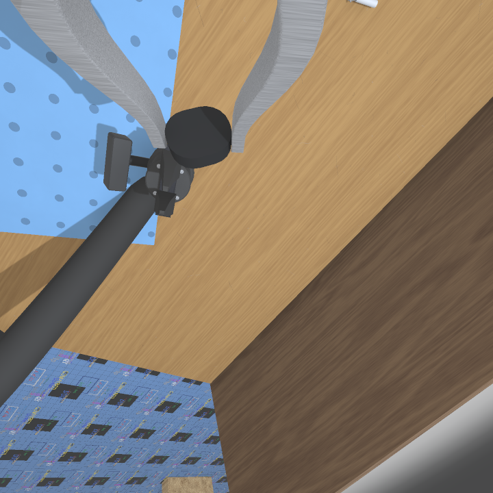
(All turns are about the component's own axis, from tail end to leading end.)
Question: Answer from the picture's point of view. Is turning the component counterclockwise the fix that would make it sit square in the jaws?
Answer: No

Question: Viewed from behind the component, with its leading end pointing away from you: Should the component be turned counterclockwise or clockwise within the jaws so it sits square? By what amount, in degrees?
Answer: 19.9° clockwise
